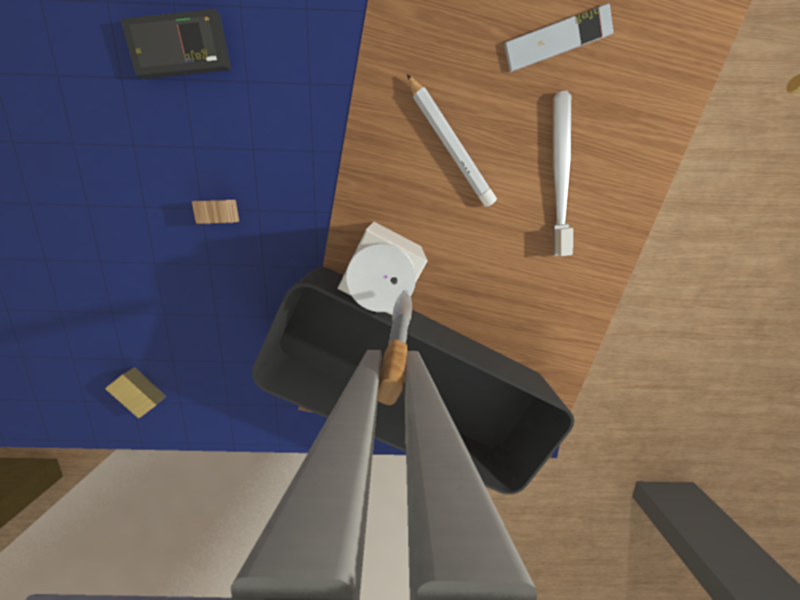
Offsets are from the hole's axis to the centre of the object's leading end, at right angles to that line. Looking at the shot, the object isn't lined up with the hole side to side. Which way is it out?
Right
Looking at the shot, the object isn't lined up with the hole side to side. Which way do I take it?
Left
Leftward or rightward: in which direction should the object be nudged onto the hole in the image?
Leftward
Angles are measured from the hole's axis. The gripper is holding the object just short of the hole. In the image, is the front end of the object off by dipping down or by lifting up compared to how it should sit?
up
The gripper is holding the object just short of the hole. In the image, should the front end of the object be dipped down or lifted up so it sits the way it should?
down
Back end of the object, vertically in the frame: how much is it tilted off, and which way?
7°, down
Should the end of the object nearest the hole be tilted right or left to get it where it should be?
left
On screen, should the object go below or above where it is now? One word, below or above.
above
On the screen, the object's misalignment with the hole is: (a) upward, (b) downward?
(b) downward
